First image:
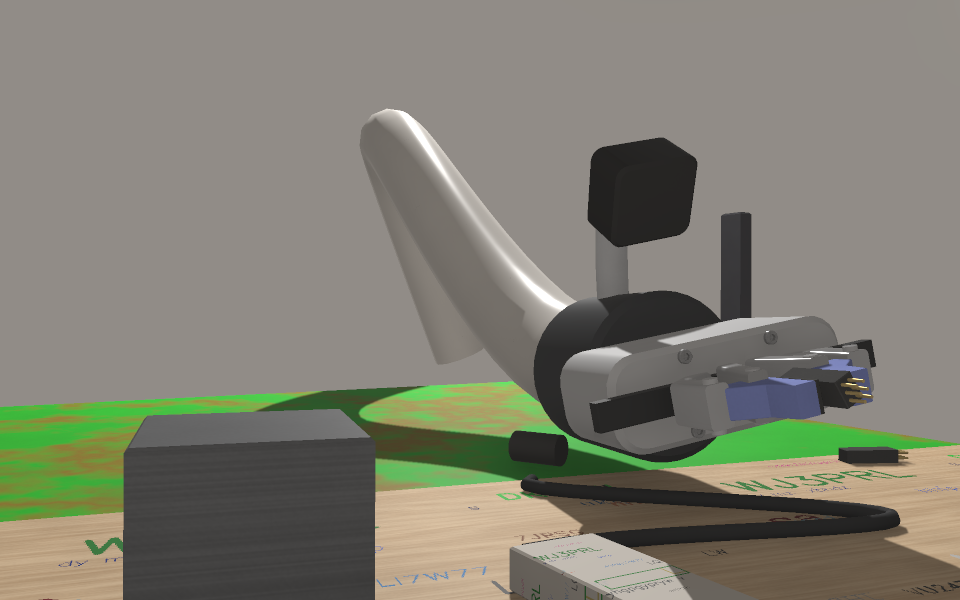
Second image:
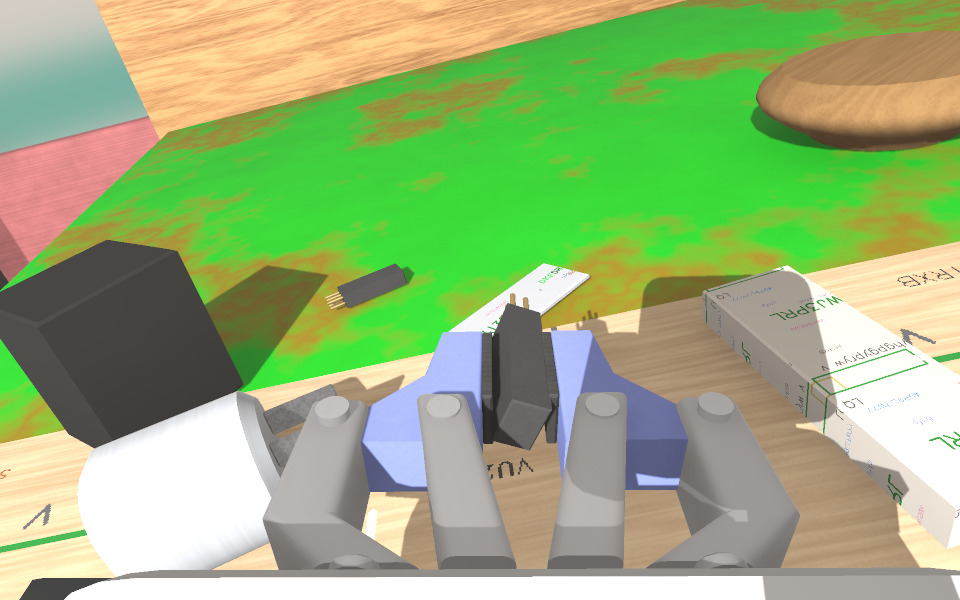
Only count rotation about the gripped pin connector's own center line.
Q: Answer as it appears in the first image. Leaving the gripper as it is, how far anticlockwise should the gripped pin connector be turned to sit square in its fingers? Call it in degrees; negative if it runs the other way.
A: -21

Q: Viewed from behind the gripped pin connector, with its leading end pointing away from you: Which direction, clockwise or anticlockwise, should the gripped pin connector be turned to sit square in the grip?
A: anticlockwise
